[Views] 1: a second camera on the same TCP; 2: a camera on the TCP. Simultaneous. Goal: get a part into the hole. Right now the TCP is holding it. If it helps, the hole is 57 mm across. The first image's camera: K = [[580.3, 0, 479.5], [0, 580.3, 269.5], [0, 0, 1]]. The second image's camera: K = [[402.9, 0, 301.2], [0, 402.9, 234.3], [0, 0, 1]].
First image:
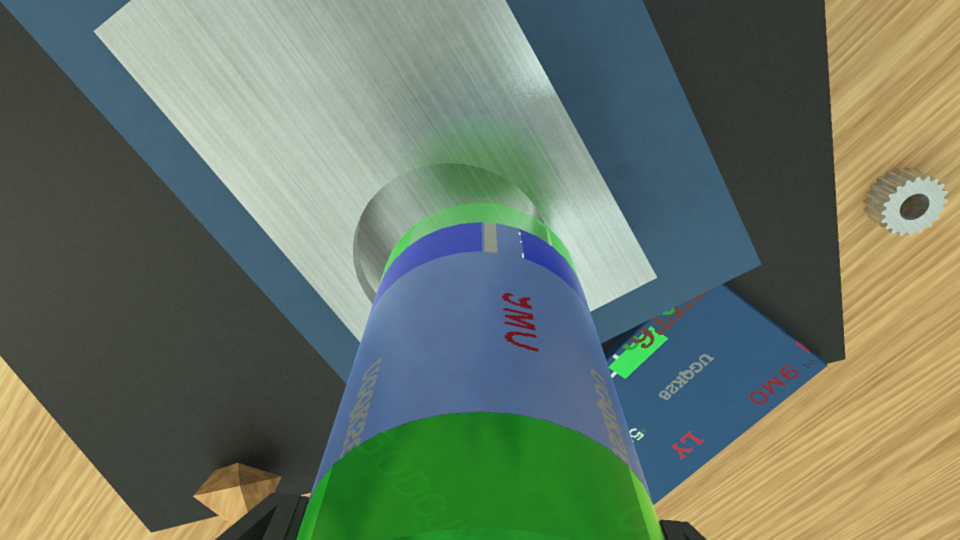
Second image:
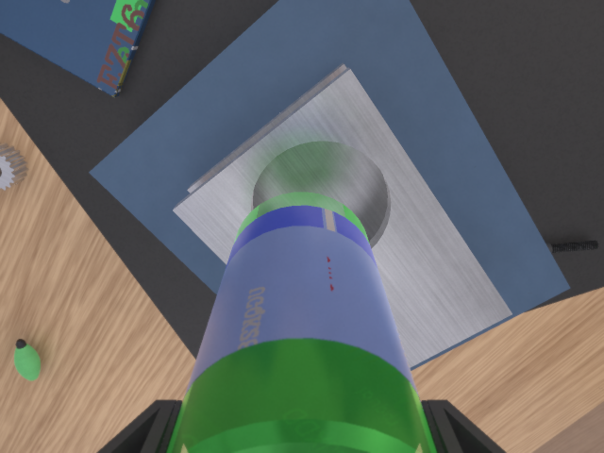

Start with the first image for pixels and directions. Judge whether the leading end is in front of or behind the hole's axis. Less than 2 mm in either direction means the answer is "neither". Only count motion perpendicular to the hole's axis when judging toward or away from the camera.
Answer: In front

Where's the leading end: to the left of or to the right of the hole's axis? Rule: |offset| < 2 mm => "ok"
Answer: Right

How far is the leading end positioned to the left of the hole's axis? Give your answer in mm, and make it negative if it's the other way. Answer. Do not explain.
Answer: -8.0

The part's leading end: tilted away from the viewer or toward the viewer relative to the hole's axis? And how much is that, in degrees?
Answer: 0°
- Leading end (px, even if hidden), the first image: (480, 291)
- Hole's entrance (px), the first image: (451, 259)
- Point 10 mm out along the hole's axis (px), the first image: (450, 275)
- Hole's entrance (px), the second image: (320, 210)
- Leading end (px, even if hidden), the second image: (301, 252)
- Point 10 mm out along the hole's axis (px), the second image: (321, 220)
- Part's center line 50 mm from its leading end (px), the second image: (301, 353)
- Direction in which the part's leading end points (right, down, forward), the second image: [0.00, -0.45, 0.89]
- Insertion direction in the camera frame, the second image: [0.00, -0.45, 0.89]
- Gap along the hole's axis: 26.6 mm
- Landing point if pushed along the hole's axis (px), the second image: (301, 221)
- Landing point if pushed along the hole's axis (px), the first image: (480, 246)
